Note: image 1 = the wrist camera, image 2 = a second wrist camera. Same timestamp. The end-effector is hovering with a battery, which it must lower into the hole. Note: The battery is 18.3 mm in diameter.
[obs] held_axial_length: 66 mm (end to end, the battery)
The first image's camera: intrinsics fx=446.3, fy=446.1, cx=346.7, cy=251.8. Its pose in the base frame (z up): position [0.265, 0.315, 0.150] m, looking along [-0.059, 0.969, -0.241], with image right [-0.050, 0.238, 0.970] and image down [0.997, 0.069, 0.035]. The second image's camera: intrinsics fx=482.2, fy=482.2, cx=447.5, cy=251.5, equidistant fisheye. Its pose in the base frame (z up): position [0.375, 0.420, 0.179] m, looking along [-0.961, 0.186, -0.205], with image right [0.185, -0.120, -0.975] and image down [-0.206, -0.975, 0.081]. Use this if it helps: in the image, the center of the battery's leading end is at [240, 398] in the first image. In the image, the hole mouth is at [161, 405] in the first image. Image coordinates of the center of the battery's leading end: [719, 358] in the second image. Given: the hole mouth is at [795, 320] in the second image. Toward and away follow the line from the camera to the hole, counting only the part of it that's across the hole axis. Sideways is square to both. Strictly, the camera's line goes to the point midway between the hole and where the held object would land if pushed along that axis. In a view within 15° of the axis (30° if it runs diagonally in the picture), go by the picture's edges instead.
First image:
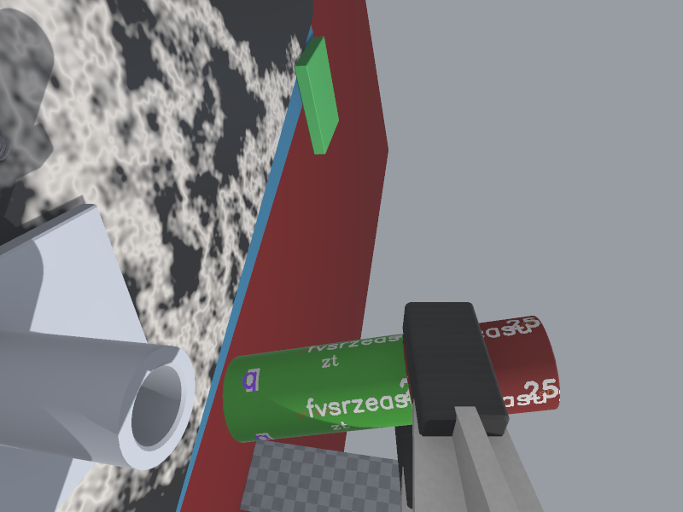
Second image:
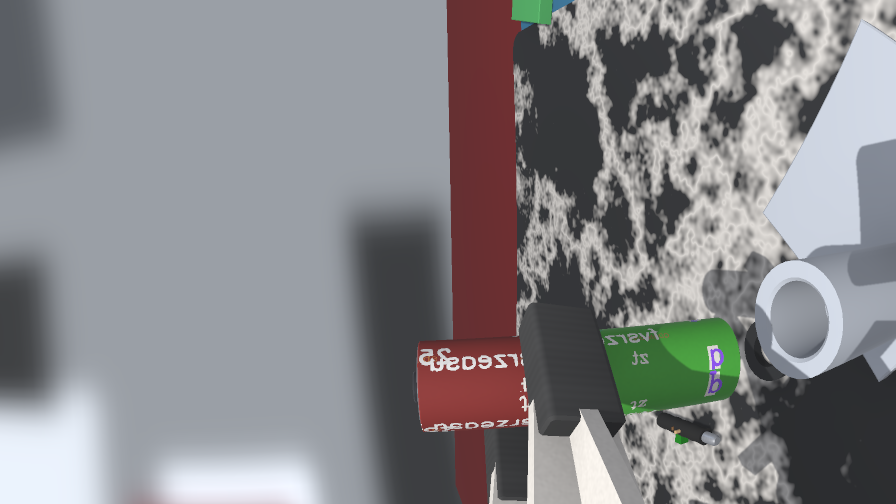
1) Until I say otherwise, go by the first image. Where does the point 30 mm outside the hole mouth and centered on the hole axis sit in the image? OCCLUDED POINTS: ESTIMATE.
[276, 421]
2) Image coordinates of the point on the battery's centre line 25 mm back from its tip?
[349, 384]
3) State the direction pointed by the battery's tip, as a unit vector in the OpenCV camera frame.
[-0.97, 0.17, 0.15]
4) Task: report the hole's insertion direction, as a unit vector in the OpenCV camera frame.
[-0.97, -0.03, 0.24]
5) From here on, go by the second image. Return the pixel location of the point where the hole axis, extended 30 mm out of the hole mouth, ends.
[709, 344]
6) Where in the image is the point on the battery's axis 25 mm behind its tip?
[616, 372]
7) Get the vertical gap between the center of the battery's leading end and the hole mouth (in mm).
23
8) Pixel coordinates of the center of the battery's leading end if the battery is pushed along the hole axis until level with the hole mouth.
[782, 339]
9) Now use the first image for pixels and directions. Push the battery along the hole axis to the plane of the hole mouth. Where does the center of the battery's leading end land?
[151, 387]
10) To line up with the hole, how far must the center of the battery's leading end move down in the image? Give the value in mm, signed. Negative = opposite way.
4
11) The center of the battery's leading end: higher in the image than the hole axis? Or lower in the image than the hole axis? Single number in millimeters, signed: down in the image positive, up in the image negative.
-4
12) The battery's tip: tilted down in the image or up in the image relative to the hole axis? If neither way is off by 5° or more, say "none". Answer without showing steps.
Down
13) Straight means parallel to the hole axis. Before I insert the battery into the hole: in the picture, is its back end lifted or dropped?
Lifted
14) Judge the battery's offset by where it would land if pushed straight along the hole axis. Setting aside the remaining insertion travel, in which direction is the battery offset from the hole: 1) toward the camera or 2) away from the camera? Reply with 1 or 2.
1
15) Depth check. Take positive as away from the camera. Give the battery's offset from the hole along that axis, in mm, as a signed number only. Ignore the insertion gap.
-6
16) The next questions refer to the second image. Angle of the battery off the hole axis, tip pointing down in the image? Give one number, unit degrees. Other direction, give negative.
6
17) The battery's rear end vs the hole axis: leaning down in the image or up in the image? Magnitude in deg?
6° up
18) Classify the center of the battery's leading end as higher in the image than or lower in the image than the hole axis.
Lower
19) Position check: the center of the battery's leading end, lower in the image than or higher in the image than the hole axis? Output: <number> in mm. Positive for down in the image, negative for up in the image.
4
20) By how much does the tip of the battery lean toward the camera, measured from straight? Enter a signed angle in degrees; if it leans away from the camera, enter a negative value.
11°
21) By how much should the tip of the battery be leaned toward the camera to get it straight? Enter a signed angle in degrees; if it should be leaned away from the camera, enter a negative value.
-11°
